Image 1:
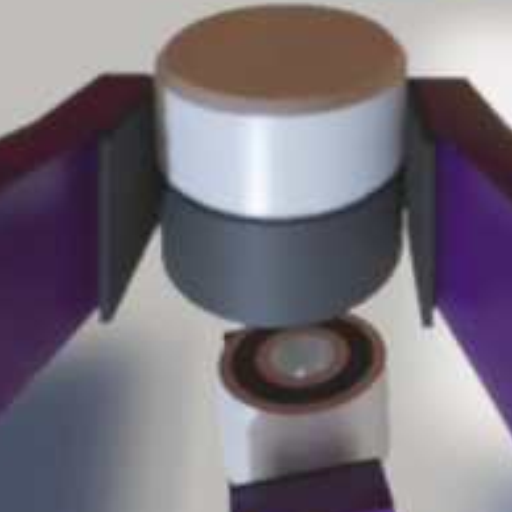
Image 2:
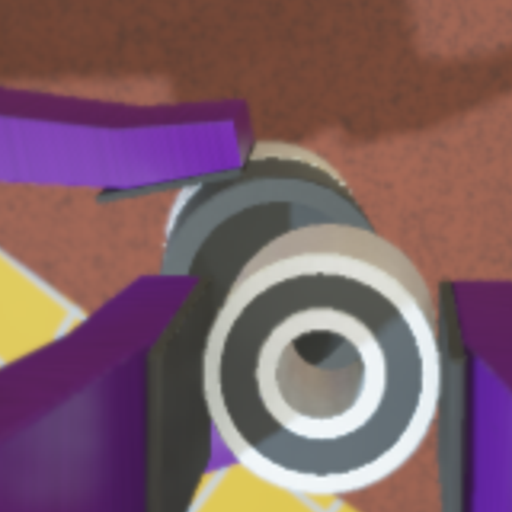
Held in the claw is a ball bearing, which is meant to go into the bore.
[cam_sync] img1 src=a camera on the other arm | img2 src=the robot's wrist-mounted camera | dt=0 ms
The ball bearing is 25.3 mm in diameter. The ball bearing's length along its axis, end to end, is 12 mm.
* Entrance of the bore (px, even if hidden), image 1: [283, 234]
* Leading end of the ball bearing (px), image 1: [302, 354]
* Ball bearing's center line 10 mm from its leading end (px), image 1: [305, 423]
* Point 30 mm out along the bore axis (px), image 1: [285, 422]
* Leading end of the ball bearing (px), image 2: [330, 330]
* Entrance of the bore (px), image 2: [276, 289]
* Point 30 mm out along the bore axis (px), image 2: [295, 383]
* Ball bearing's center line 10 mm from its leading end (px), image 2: [322, 365]
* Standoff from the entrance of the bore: 24 mm
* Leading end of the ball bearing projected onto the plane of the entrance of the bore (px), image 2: [308, 266]
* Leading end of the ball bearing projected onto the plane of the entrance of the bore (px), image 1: [301, 210]
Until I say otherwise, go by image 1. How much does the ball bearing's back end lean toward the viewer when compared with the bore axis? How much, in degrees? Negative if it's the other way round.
12
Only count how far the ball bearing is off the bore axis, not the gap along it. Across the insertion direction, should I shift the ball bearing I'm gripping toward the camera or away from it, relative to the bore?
I should shift it toward the camera.
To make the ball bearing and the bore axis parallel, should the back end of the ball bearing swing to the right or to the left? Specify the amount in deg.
Left, 3 degrees
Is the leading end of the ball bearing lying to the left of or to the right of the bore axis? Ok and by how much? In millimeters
Right, 3 mm
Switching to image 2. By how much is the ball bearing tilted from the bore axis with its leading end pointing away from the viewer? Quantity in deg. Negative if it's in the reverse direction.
4
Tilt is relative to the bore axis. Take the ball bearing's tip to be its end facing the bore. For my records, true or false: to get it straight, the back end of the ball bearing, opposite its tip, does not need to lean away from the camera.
False
